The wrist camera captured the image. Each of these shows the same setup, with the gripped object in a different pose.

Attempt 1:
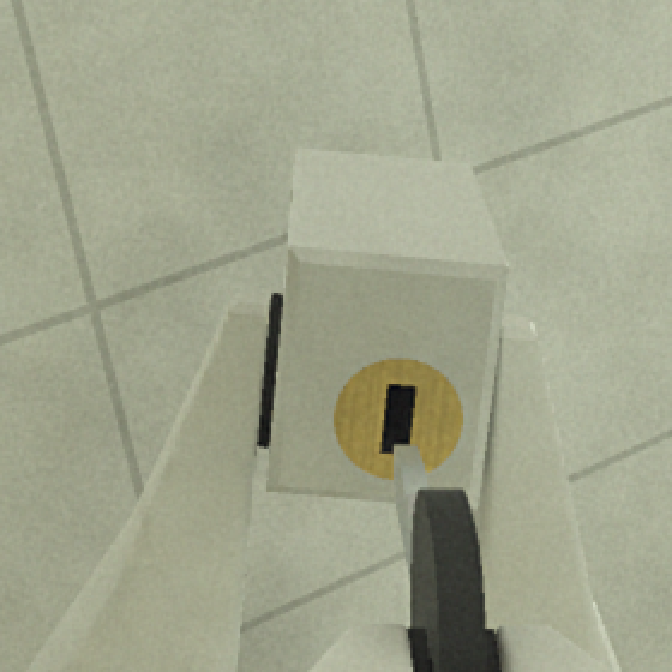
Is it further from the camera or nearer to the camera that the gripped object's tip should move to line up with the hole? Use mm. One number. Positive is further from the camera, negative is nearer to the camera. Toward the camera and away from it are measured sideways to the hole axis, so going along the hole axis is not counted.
+1.3

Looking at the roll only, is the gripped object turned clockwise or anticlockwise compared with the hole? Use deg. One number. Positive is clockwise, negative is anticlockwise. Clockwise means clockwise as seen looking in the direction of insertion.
-5

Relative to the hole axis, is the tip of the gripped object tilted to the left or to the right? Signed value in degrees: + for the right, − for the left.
-2

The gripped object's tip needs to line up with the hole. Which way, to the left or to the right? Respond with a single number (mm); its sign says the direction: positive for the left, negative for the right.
+0.2

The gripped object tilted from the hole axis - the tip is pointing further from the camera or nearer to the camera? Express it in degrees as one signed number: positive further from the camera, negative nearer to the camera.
-1

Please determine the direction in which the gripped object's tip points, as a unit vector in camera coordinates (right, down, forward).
[-0.04, -0.26, 0.96]

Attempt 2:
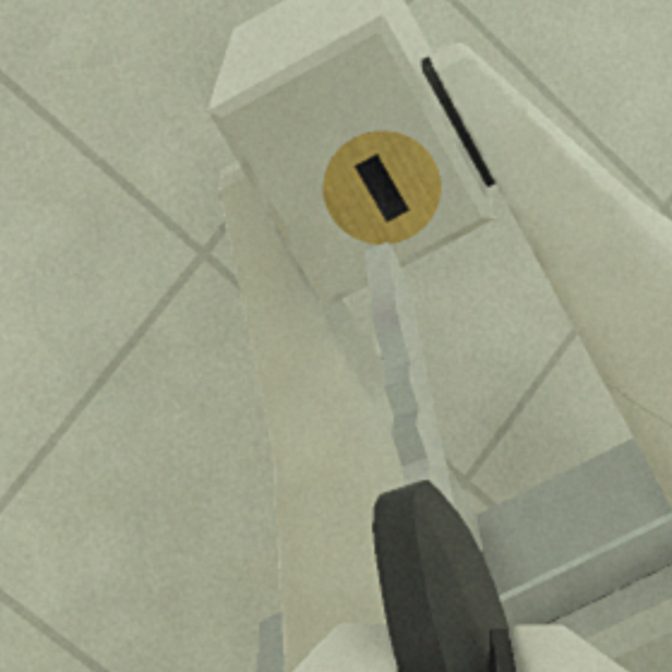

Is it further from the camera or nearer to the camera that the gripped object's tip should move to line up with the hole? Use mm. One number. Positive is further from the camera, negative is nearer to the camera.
+6.1

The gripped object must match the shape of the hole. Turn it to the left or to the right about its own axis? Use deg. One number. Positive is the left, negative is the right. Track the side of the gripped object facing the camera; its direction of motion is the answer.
+4

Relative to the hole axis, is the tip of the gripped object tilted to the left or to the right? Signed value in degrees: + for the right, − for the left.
-6

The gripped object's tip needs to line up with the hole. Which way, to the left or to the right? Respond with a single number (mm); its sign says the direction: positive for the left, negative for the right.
-0.5

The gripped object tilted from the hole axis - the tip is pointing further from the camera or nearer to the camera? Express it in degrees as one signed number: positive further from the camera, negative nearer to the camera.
-34

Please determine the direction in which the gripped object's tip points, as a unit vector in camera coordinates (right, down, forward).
[-0.13, -0.77, 0.62]

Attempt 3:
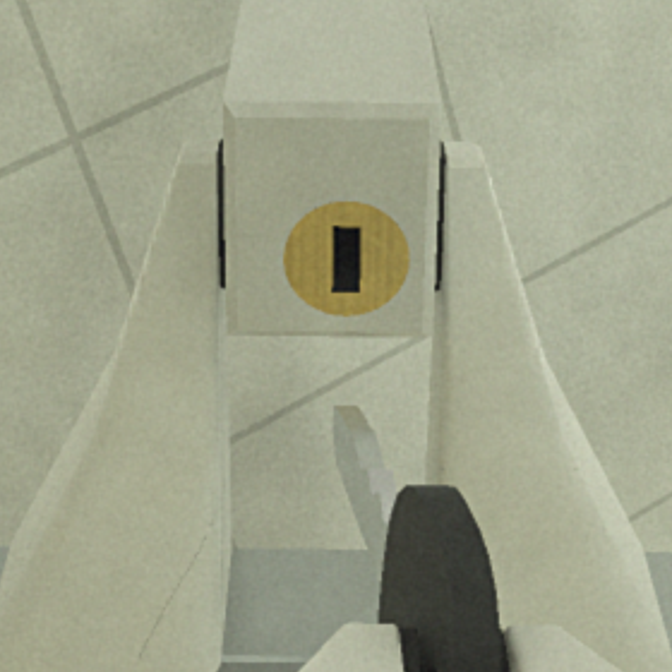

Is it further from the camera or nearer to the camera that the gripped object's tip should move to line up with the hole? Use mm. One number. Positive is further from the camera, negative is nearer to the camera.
-5.0

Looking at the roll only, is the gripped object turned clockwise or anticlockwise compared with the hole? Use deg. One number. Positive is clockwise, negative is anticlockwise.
+5

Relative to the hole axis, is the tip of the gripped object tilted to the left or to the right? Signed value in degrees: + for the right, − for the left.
-10

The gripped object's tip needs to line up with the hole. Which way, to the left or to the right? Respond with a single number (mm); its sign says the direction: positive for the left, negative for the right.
-0.3

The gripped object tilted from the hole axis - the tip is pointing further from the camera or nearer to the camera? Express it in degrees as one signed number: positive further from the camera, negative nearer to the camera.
+1

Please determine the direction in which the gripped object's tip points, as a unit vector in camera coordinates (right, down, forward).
[-0.17, -0.37, 0.91]

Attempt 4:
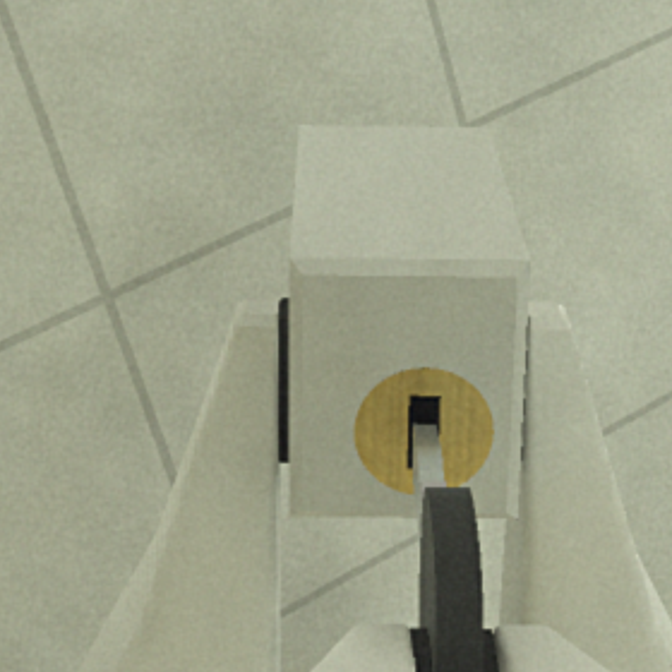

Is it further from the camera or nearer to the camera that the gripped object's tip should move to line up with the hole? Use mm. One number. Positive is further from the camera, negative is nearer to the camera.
0.0

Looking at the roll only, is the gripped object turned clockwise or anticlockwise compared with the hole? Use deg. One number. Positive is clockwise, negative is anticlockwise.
0

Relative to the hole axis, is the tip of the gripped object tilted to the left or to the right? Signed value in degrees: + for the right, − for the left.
0

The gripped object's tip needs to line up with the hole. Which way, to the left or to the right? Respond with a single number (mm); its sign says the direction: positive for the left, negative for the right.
0.0

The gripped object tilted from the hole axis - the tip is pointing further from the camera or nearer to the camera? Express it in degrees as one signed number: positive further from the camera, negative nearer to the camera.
0

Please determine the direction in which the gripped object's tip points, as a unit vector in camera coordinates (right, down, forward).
[0.00, -0.32, 0.95]
